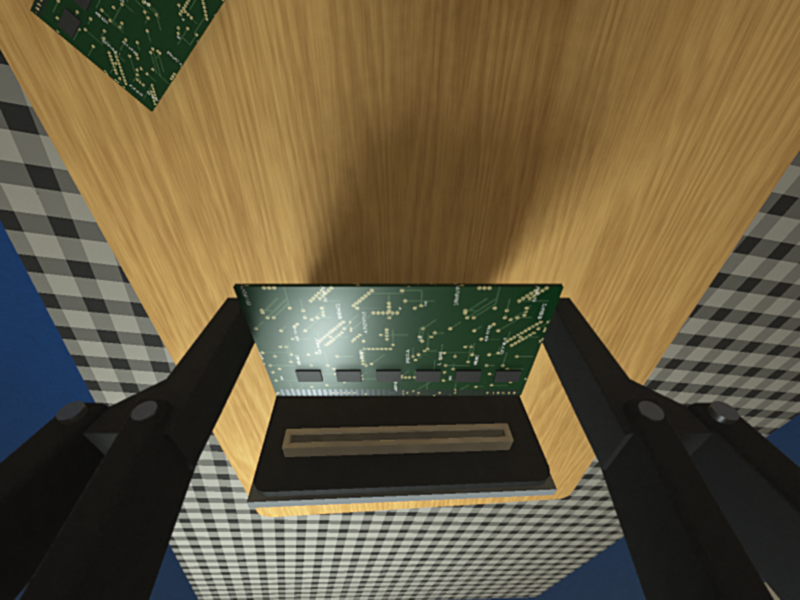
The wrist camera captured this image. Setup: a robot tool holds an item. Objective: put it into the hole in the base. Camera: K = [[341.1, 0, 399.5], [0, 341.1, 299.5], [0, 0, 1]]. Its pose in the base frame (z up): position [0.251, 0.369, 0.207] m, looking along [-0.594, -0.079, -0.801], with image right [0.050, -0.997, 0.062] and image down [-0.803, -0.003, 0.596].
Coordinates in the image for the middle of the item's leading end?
(398, 394)

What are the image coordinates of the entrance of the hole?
(400, 435)

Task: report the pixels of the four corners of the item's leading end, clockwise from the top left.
(283, 392), (513, 392), (514, 395), (282, 395)

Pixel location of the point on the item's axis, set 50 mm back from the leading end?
(398, 292)

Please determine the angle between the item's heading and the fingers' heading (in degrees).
88 degrees

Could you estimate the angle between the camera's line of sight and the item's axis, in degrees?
34 degrees

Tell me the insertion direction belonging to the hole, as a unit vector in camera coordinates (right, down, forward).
[-0.05, 0.80, 0.59]

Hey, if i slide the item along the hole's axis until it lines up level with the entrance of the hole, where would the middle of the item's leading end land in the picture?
(395, 439)

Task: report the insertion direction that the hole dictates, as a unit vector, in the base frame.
[-1.00, 0.00, 0.00]

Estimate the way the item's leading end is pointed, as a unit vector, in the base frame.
[-1.00, -0.05, -0.06]

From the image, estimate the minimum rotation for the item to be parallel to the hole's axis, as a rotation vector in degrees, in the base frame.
[0, 4, -3]

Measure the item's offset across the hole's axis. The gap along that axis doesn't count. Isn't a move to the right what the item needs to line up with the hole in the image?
Yes

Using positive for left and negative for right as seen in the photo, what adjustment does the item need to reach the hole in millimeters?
-2.0 mm

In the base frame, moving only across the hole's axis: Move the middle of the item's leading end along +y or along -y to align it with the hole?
-y

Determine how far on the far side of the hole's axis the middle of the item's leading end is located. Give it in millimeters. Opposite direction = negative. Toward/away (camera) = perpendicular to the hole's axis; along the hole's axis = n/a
-2.4

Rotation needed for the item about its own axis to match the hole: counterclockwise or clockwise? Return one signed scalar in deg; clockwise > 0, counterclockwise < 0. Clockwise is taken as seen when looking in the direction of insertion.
-3

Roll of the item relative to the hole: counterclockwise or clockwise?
clockwise

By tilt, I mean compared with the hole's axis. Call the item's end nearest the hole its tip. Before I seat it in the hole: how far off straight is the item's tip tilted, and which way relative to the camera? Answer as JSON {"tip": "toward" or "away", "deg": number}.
{"tip": "away", "deg": 4}

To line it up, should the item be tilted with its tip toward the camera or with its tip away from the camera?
Tilt it 4° with its tip toward the camera.

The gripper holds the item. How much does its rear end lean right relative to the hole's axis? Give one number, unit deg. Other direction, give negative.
-3

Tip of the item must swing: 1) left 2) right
1
